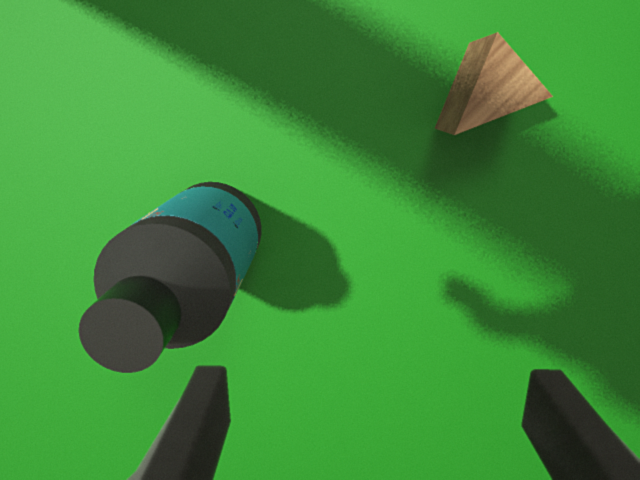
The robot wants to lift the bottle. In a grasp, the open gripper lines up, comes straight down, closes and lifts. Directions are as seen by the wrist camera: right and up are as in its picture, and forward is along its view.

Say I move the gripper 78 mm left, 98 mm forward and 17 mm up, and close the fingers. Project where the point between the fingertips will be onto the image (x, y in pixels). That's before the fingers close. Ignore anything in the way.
(169, 278)

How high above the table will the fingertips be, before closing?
75 mm

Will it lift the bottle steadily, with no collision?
Yes.

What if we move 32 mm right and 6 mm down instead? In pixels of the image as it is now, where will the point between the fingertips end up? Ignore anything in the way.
(524, 424)

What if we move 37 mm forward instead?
(360, 351)

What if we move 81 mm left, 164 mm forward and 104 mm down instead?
(202, 473)
